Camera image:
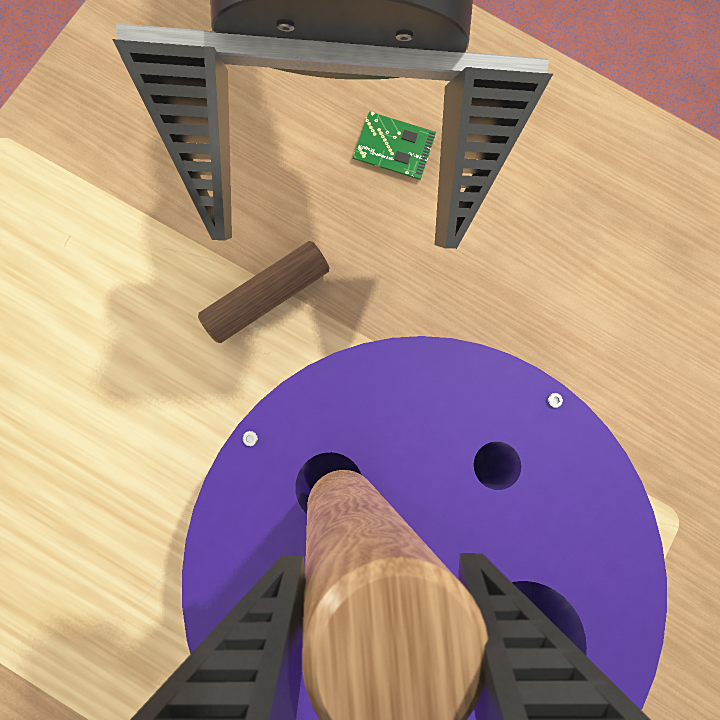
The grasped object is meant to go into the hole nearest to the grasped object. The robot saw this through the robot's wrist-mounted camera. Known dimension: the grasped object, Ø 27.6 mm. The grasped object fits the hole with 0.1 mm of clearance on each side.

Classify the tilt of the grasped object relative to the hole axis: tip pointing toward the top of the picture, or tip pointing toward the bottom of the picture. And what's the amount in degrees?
Up, 1°
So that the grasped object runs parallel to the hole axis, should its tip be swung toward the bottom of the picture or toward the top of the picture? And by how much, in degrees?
Down, 1°
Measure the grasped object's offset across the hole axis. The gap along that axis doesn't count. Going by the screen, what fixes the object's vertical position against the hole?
Bring it higher
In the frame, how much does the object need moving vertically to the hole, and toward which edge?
6.3 mm, toward the top edge
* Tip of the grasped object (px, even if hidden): (342, 505)
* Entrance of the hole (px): (329, 487)
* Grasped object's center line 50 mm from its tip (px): (354, 536)
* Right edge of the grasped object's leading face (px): (372, 504)
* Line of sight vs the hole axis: 8°
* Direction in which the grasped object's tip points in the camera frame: [-0.10, 0.12, 0.99]
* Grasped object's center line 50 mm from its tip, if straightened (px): (336, 534)
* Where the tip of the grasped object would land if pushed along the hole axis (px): (342, 503)
